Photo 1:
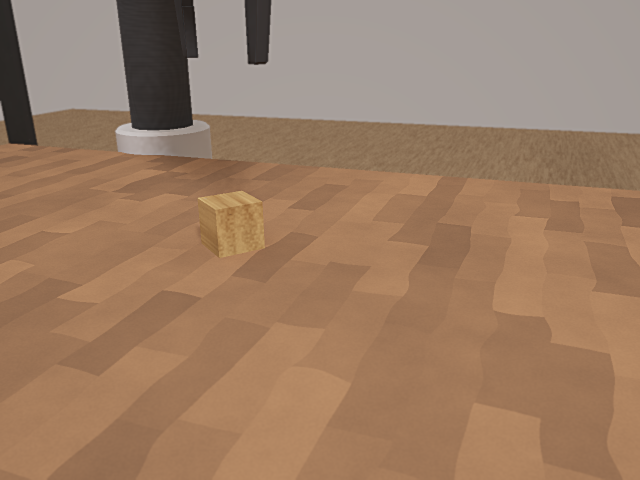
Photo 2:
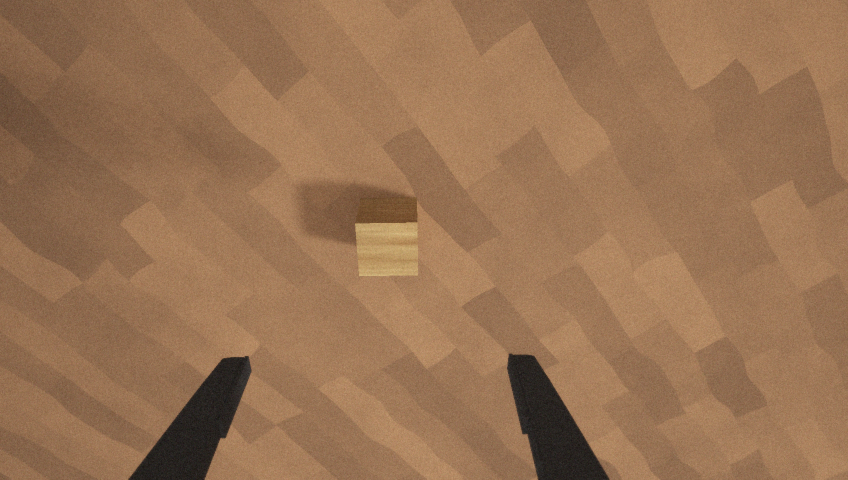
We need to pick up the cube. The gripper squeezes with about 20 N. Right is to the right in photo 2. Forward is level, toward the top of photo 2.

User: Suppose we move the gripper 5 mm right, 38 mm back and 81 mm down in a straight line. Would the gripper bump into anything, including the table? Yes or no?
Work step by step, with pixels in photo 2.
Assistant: Path of the gripper's tip: (379, 362) to (403, 306)
Height above the table: 93 mm to 12 mm
Nothing is in the way.
Answer: No
